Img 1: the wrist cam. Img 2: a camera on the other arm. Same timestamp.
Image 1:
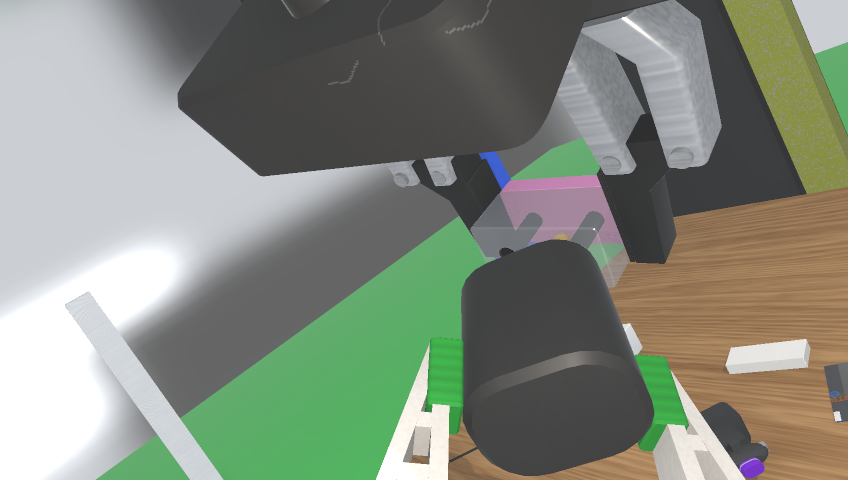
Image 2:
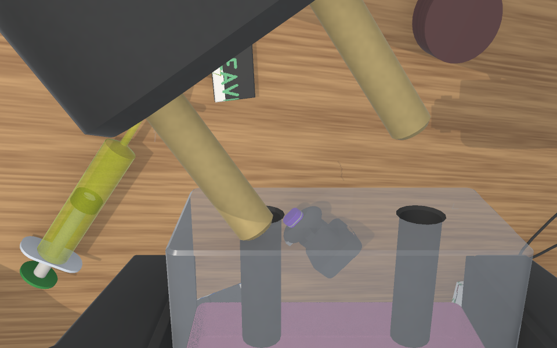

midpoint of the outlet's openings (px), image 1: (538, 256)
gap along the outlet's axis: 6 mm

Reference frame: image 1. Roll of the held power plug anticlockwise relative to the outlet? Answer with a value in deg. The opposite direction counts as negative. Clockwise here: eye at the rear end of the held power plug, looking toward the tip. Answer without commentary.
4

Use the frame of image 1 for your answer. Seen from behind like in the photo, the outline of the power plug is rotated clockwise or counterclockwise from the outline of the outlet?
counterclockwise
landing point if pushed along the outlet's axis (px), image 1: (536, 238)
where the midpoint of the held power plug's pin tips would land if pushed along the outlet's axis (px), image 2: (332, 236)
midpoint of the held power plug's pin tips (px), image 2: (334, 181)
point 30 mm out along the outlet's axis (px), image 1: (484, 337)
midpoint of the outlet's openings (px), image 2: (340, 214)

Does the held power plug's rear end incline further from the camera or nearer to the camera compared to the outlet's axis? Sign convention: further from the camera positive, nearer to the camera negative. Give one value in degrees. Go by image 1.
-26

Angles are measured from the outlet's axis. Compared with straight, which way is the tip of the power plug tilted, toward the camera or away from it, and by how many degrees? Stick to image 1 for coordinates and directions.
Away from the camera, 26°
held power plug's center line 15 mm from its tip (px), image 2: (251, 59)
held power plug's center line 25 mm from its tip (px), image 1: (537, 314)
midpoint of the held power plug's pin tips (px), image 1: (525, 254)

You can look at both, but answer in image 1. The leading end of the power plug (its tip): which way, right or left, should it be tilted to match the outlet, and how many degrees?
Right, 23°
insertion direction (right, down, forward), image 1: [0.54, -0.62, 0.57]

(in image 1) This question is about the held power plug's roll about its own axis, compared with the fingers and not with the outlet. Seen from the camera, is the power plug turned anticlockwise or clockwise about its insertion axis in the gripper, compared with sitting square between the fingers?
Anticlockwise

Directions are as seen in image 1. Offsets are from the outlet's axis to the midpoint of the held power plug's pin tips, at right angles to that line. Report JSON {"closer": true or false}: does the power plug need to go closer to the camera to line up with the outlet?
{"closer": false}

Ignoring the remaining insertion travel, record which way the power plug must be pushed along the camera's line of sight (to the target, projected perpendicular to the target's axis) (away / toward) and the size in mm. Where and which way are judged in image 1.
Away, 5 mm
